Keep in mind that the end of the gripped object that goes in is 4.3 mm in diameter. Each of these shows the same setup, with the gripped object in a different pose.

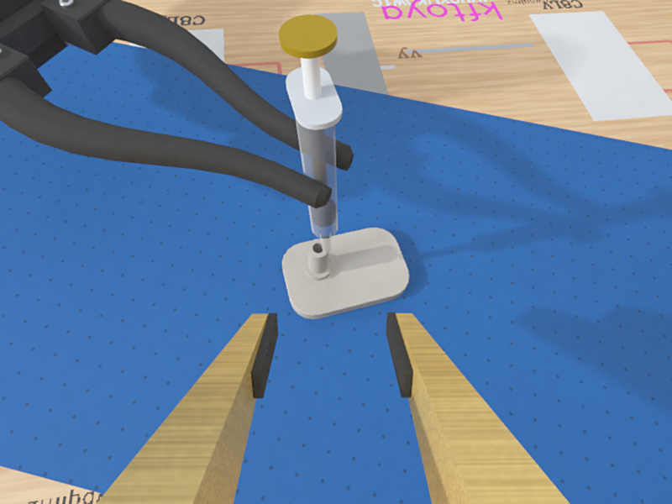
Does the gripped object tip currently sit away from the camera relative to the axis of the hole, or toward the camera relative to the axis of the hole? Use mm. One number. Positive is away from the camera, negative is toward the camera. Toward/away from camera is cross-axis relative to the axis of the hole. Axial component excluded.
-1.9
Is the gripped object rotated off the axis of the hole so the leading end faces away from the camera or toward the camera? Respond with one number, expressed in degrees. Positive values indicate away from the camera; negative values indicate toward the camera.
0.5
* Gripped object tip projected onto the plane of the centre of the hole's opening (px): (326, 252)
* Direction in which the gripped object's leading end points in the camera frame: [0.02, 0.45, 0.89]

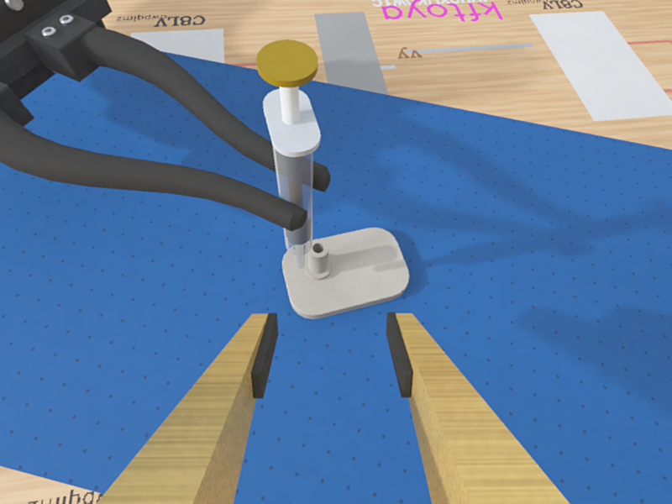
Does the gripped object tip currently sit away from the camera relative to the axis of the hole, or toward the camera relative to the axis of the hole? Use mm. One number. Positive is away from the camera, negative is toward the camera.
-8.0
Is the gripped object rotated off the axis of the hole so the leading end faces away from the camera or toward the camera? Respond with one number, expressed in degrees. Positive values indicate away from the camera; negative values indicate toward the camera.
1.1
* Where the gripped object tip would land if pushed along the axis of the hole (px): (300, 265)
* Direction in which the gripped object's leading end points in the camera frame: [-0.06, 0.44, 0.89]

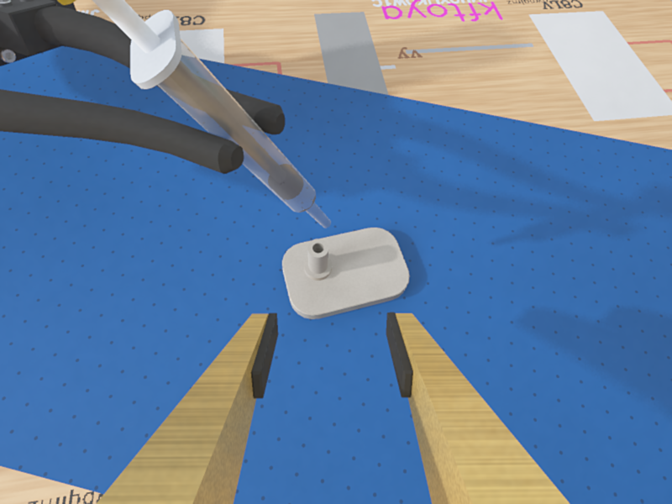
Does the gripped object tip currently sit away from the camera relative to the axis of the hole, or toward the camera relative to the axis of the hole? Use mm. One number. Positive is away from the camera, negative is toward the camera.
-2.8
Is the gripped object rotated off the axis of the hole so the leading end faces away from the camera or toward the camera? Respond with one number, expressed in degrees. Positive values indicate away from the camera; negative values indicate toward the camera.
4.3
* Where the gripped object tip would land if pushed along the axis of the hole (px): (325, 254)
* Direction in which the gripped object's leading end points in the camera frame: [0.40, 0.37, 0.84]

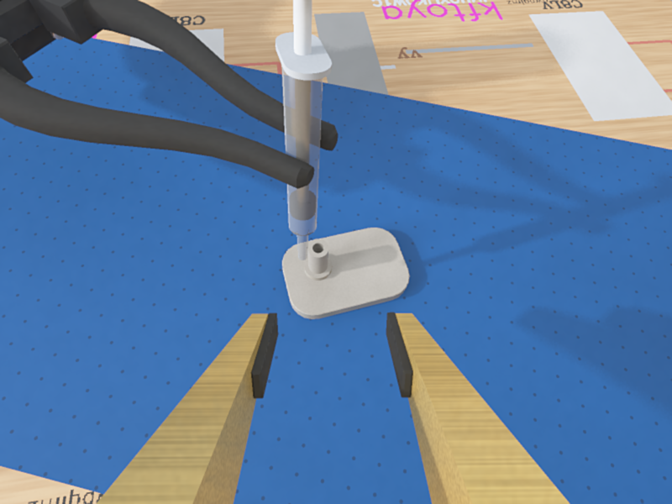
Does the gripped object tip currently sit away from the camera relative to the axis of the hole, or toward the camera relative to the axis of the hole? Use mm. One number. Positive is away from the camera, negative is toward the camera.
-8.0
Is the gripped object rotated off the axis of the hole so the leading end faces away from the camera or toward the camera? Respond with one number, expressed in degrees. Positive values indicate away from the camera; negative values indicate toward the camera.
-9.6
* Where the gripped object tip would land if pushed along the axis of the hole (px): (303, 265)
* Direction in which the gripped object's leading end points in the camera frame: [-0.07, 0.60, 0.79]

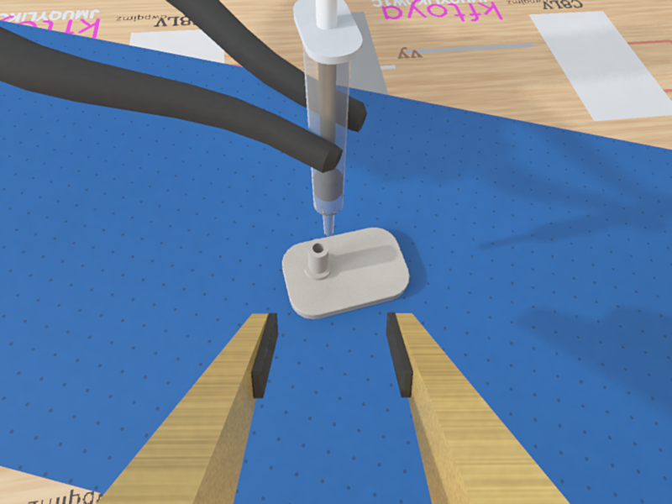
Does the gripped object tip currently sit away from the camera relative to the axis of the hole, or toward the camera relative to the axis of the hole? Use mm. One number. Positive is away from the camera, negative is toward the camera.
-3.2
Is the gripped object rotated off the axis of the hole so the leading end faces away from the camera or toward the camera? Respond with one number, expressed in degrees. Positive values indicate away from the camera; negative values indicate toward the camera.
0.5
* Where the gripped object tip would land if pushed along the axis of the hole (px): (327, 255)
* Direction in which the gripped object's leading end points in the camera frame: [-0.01, 0.46, 0.89]

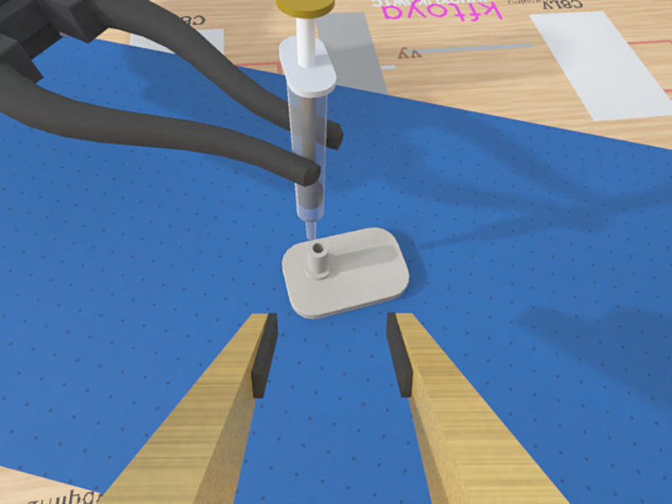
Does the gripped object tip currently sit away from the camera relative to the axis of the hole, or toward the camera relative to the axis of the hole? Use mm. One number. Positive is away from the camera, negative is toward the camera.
2.0
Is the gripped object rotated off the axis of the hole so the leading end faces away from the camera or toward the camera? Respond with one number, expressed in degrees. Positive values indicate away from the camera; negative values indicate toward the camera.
0.0
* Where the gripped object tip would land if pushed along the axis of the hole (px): (311, 244)
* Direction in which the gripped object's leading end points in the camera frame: [-0.04, 0.46, 0.89]
